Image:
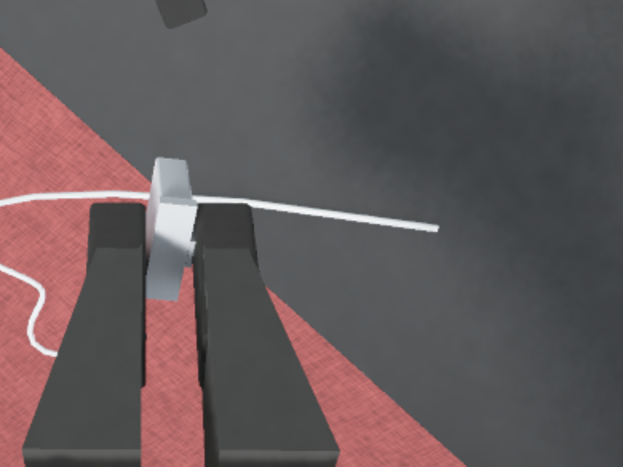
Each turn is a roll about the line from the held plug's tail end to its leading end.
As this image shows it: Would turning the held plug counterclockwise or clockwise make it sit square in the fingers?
counterclockwise
